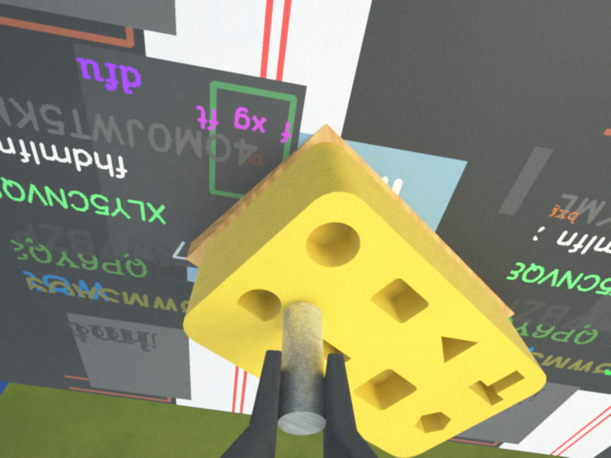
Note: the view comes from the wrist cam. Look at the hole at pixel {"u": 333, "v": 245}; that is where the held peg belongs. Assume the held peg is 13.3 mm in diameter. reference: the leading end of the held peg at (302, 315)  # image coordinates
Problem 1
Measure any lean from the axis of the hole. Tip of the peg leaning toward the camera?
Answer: Yes
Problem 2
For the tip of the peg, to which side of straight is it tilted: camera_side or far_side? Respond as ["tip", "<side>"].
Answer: ["tip", "camera_side"]
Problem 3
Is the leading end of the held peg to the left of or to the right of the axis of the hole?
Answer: Left
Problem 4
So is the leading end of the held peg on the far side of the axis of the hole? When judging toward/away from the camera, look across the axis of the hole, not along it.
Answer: Yes
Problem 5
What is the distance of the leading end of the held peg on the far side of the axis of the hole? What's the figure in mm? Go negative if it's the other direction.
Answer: 27.2
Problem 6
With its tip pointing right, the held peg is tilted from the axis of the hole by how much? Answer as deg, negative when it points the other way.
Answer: 3.3
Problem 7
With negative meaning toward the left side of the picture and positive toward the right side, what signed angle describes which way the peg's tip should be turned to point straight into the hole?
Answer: -3.3°
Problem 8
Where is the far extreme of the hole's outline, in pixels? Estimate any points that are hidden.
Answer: (334, 267)
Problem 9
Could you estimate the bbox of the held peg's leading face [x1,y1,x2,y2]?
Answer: [283, 302, 321, 327]
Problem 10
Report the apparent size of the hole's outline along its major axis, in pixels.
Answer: 55 px
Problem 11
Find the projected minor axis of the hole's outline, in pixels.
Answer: 45 px
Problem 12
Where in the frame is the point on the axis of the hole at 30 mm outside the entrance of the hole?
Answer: (345, 313)
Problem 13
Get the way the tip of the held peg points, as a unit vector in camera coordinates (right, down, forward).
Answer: [-0.01, -0.63, 0.78]
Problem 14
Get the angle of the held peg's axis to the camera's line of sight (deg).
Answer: 50.4°
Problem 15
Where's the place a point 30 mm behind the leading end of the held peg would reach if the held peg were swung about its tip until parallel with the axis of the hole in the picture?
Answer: (307, 390)
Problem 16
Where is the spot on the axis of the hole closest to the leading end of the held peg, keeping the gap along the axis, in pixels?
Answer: (333, 247)
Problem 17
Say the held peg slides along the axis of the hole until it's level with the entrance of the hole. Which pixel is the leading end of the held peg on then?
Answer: (302, 313)
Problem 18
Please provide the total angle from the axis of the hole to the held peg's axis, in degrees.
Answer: 6.9°
